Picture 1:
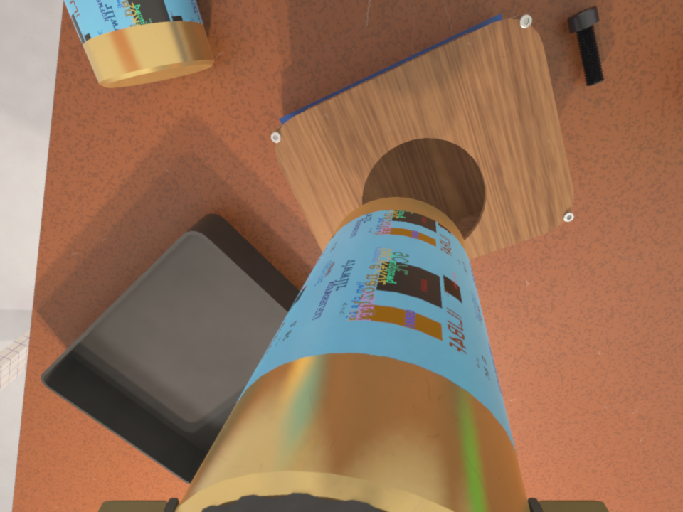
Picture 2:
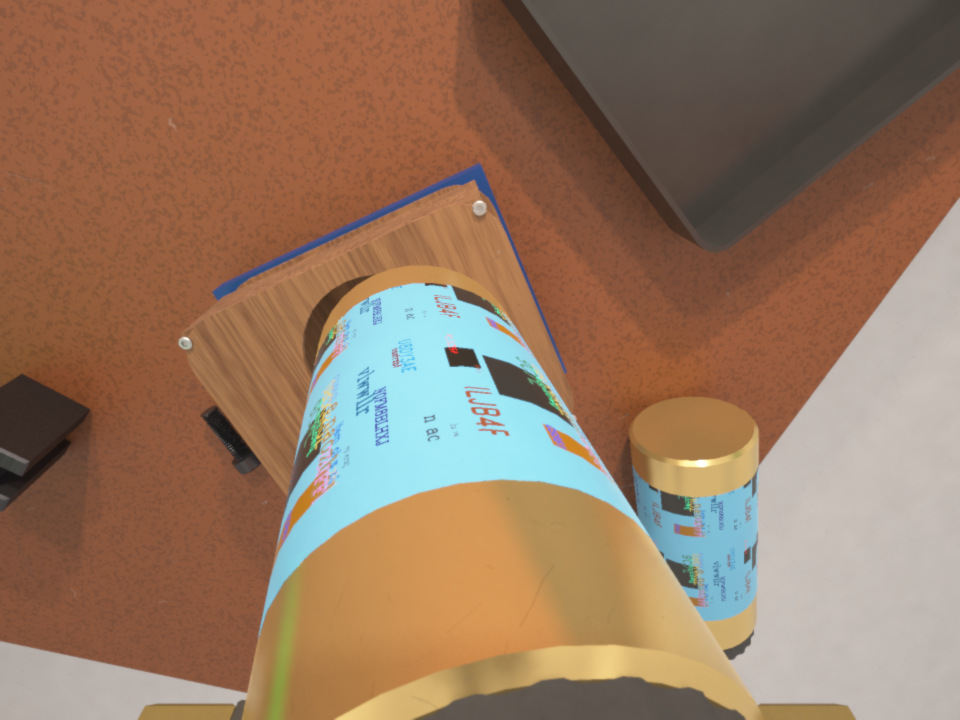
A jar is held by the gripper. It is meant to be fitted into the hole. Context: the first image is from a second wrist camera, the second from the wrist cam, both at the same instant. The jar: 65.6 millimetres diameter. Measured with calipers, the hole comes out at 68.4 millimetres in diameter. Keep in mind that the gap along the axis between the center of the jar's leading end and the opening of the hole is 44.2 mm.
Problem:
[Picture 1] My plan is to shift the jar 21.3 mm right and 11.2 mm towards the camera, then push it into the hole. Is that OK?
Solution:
Not yet. Tilt the jar's back end 7 deg right and 2 deg away from the camera, pivoting on its leading end. Then make that move, and slide it straight in.
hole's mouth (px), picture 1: [423, 201]
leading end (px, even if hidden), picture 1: [396, 262]
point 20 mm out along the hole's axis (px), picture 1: [428, 212]
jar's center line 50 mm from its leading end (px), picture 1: [387, 320]
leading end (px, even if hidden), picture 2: [419, 359]
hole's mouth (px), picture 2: [385, 353]
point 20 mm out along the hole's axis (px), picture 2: [380, 374]
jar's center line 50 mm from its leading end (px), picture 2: [434, 439]
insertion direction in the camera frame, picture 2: [-0.06, -0.43, 0.90]
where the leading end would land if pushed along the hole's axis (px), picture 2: [424, 314]
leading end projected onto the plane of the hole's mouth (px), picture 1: [391, 229]

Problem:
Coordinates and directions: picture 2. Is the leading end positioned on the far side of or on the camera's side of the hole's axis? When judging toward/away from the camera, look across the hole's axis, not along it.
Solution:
camera's side

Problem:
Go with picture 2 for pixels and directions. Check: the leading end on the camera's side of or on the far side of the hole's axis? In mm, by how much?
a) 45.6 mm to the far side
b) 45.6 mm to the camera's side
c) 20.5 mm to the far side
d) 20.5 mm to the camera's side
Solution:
d
